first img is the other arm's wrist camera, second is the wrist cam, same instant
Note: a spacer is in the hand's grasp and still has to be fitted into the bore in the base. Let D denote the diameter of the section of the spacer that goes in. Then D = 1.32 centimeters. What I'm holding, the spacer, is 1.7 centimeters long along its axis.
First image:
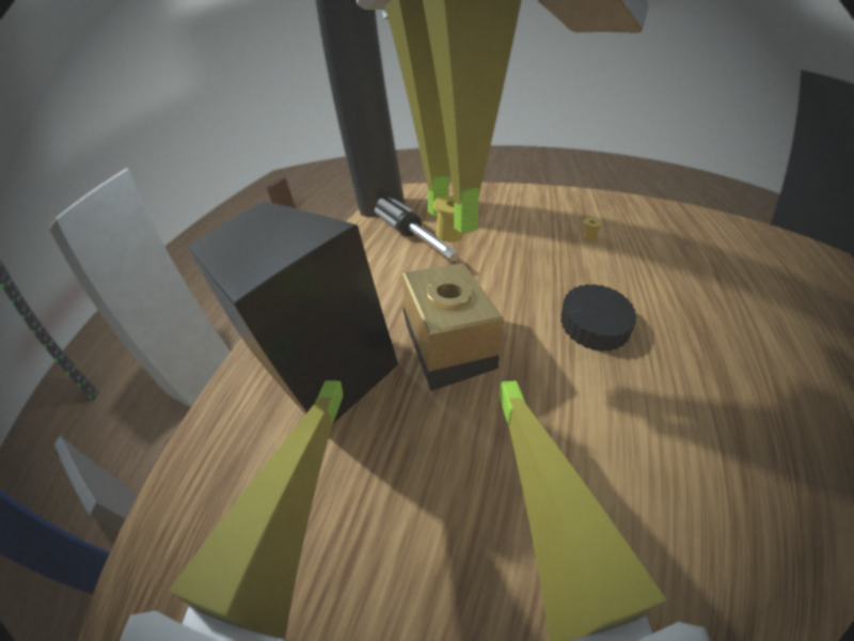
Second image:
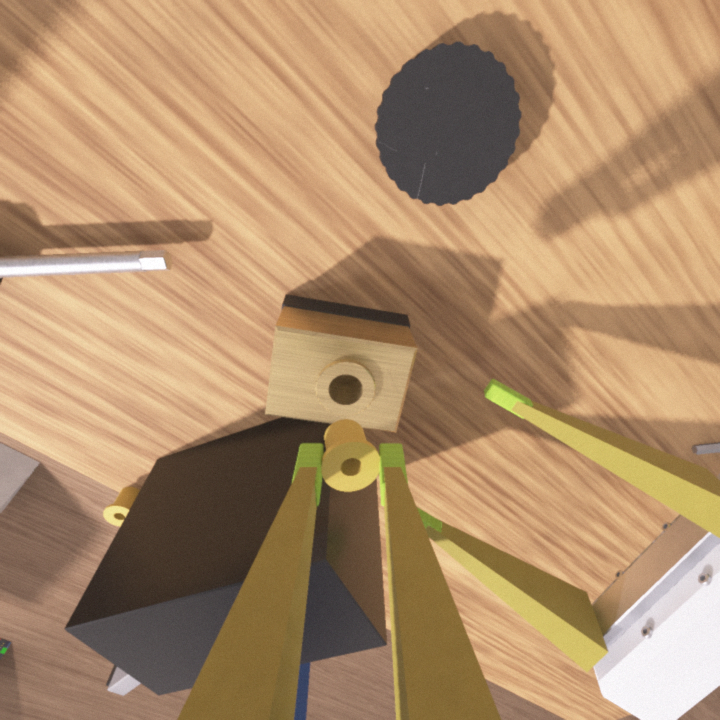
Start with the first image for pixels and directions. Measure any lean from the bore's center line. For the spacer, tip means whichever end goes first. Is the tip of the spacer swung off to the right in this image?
No.
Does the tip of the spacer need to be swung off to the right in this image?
Yes.
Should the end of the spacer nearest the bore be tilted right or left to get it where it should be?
right
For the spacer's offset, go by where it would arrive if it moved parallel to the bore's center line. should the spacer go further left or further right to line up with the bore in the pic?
further right
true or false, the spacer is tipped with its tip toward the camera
false
